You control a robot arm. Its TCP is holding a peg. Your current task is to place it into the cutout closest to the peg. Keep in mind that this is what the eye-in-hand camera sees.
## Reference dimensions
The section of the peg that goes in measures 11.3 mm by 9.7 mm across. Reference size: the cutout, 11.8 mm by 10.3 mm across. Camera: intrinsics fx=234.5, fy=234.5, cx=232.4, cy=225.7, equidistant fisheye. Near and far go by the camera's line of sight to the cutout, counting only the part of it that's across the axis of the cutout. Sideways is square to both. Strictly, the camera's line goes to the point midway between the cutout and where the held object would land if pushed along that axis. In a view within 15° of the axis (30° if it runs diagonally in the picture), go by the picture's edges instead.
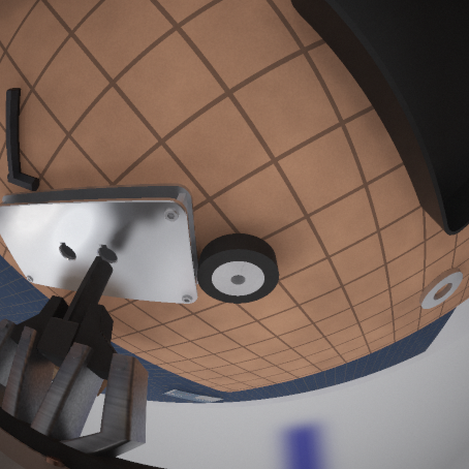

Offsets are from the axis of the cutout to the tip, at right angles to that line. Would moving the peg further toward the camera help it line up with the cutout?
No

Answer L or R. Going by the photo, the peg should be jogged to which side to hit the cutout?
L

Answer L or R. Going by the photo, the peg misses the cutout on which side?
R

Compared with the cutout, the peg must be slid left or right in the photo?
Left
